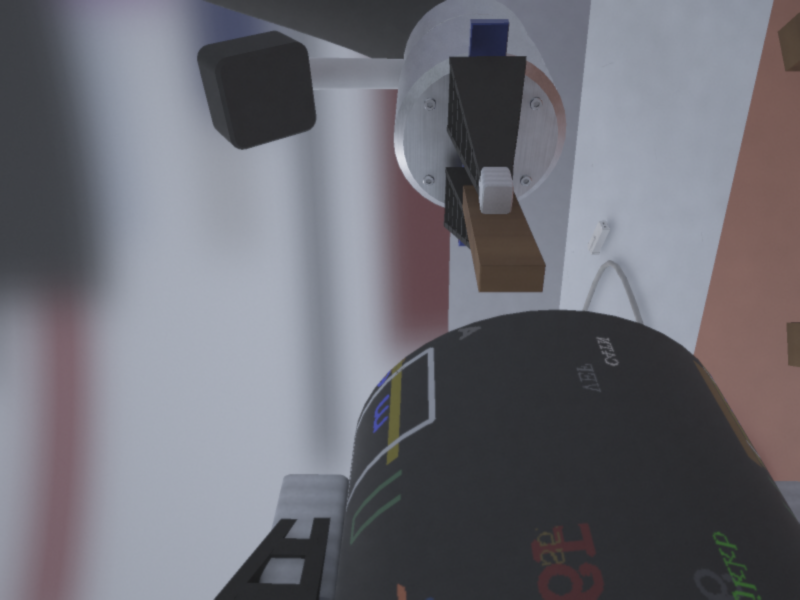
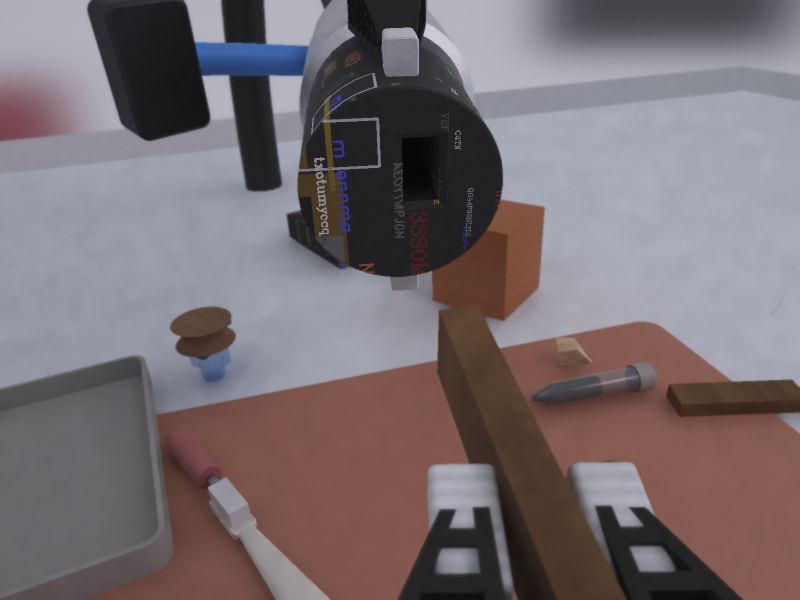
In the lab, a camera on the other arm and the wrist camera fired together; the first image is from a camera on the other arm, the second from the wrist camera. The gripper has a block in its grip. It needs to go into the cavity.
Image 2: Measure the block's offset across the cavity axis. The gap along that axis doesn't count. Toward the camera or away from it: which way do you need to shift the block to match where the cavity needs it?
Toward
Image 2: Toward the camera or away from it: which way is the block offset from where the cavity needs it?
Away
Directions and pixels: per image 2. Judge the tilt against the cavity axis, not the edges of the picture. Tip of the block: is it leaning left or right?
Left.
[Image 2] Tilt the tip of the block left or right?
Right
